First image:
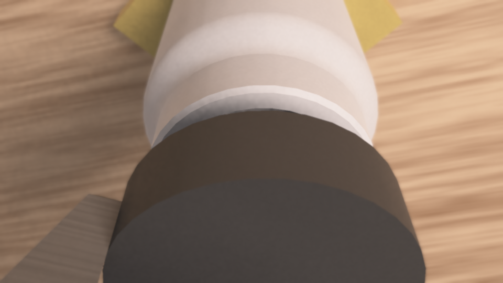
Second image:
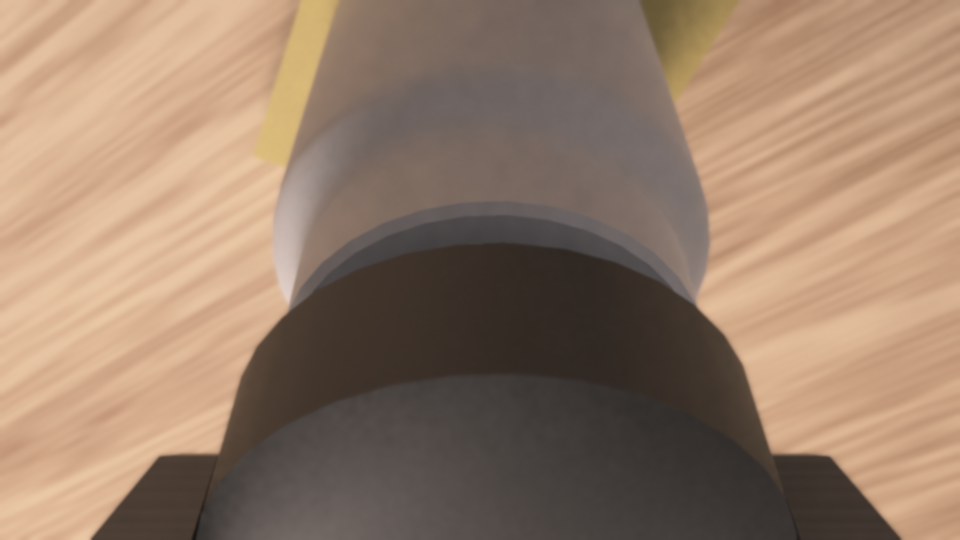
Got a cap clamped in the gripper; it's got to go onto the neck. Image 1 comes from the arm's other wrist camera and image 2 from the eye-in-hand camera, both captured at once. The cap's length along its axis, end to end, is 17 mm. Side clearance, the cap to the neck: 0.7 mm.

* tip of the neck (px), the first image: (262, 185)
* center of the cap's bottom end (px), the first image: (261, 222)
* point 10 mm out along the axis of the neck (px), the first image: (262, 219)
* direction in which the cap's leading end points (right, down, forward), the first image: [0.00, -0.62, 0.78]
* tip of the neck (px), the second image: (492, 382)
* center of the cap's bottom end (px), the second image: (493, 445)
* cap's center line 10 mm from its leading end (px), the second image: (494, 523)
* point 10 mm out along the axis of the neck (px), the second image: (493, 448)
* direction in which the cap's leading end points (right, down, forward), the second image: [0.00, -0.62, 0.78]
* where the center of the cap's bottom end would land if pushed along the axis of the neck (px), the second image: (492, 378)
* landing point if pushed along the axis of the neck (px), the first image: (261, 187)
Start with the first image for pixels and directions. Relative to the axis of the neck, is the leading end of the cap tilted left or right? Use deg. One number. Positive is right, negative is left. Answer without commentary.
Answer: 0
